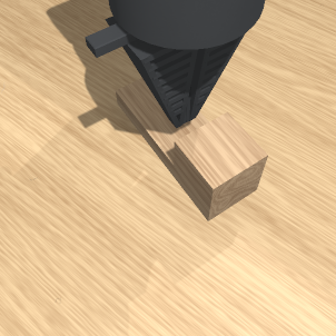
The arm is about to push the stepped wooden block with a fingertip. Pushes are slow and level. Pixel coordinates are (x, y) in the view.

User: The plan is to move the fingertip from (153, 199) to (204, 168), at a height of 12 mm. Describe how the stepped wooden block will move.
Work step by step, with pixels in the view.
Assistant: In the view, it goes mostly right.
The center of mass is at (195, 145).
The push's line passes below the center of mass.
Pushing right, below the center of mass, turns it counterclockwise.
Answer: It slides, and turns counterclockwise by about 25° (seen from above).
